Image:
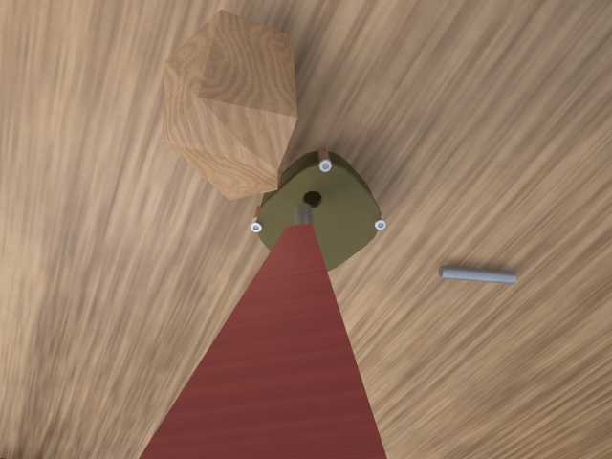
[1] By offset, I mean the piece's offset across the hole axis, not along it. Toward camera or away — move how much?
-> 0.8 mm toward the camera.
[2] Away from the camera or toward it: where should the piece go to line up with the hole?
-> Toward it
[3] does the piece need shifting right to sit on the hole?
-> yes
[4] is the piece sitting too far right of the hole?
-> no
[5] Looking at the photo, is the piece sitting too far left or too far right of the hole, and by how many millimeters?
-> Too far left, 4.0 mm
